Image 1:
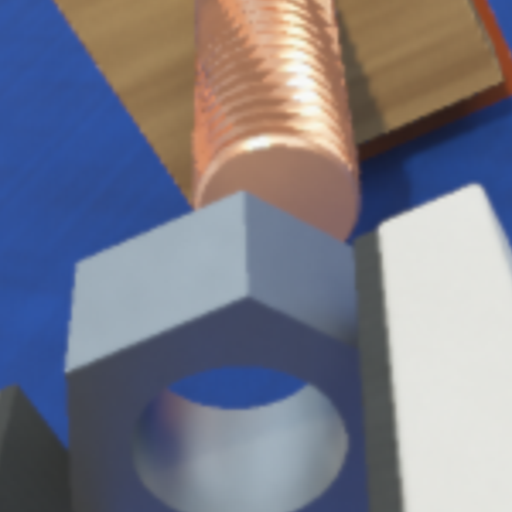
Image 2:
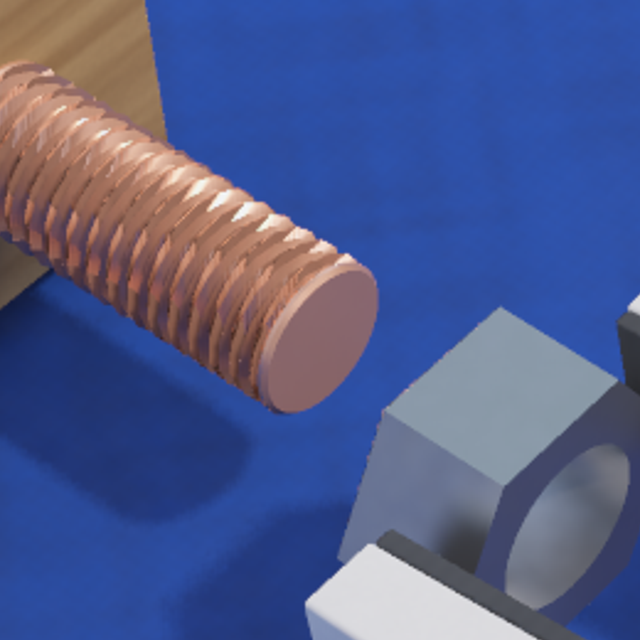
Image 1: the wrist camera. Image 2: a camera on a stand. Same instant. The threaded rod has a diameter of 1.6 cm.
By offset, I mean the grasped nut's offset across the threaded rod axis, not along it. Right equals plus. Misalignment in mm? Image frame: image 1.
-4.1 mm
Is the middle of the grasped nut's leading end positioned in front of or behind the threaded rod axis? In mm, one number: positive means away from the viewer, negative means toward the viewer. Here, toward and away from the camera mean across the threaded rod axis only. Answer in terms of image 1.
-0.1
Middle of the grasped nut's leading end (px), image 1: (236, 336)
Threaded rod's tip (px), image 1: (278, 210)
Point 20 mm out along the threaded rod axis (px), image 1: (287, 346)
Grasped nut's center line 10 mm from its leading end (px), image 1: (238, 416)
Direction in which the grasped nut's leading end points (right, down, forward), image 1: [-0.11, -0.64, 0.76]
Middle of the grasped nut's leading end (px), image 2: (449, 452)
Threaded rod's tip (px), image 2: (323, 341)
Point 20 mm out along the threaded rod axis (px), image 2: (491, 448)
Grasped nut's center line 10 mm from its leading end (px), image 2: (536, 507)
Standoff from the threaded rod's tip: 18.5 mm
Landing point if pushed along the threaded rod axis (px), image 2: (293, 352)
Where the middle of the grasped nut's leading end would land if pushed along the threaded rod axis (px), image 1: (233, 211)
